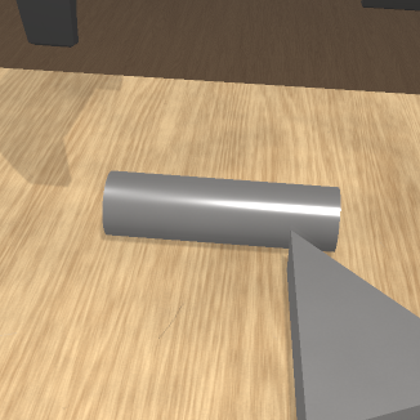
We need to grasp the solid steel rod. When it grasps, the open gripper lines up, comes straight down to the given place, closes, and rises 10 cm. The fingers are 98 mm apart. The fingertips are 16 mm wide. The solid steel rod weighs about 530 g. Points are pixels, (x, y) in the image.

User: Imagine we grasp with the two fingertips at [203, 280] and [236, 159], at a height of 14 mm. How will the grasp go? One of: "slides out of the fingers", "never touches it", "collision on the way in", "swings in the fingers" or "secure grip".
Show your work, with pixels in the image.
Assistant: Way in: clear.
The fingers overlap it by 15 mm from their tips.
Width at the pads: 29 mm
Once gripped, the pads press on it head-on.
Weight: about 530 g
Center of mass: [222, 211], 0 mm horizontally from the middle of where it's gripped
The pads can hold that.
Answer: secure grip
